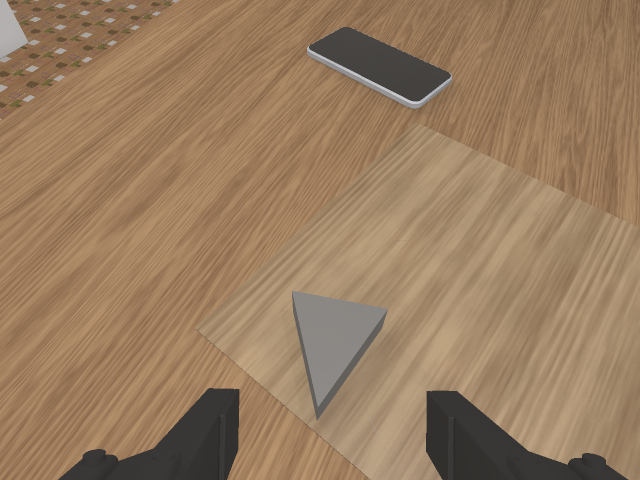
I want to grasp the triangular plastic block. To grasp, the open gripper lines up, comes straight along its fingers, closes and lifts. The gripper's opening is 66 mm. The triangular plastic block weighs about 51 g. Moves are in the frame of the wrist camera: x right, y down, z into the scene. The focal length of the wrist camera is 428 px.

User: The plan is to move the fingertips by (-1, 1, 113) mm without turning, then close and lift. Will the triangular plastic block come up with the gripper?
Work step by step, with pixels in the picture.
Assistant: Open fingertips: (271, 343) and (378, 345)
Their height above the table: 14 mm
Way in: clear.
The fingers overlap it by 25 mm from their tips.
Width at the pads: 45 mm
Once gripped, the pads press on it about 25° from head-on.
Weight: about 51 g
Center of mass: (331, 341)
The pads can hold that.
Answer: Yes

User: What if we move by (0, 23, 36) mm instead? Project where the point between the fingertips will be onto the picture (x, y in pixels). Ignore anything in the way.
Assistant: (330, 438)

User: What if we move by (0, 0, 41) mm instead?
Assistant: (330, 382)

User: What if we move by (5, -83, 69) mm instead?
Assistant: (338, 201)

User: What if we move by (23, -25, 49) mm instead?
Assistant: (377, 322)
